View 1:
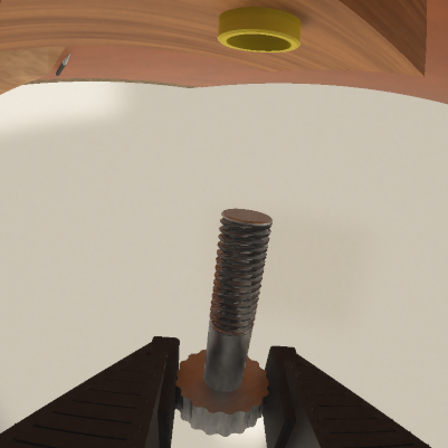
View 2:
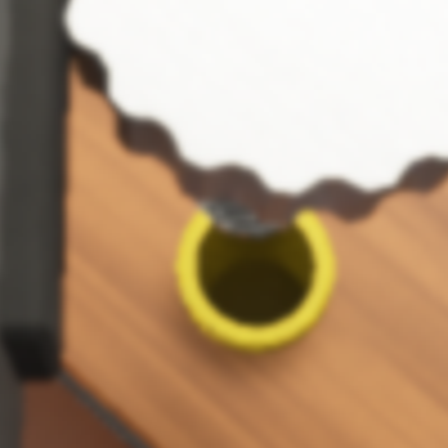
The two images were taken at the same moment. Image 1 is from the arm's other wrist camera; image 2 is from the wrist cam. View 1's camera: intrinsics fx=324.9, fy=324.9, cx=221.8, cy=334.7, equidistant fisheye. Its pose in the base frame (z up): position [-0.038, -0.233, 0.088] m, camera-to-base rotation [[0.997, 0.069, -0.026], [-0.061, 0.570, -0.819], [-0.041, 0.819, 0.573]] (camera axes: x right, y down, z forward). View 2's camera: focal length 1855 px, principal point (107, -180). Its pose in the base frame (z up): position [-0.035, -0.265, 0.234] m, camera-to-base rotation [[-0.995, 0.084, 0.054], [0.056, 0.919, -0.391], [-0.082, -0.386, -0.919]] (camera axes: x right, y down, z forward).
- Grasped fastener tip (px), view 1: (247, 214)
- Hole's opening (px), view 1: (258, 43)
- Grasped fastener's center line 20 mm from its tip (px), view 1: (233, 306)
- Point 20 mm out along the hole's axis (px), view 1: (252, 152)
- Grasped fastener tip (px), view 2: (251, 167)
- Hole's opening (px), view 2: (255, 265)
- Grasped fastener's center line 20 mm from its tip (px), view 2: (269, 94)
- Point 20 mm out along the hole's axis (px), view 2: (253, 222)
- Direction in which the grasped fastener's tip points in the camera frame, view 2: [0.01, 0.39, 0.92]
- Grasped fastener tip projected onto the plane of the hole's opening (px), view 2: (255, 246)
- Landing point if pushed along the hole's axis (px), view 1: (257, 45)
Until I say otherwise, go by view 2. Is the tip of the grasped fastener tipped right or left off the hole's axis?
Left
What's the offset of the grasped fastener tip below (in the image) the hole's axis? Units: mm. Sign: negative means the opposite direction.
-2
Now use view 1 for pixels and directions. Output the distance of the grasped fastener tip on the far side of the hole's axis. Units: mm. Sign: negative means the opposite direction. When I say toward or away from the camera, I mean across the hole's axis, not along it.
+2
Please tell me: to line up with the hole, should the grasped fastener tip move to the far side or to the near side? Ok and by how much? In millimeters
2 mm to the near side
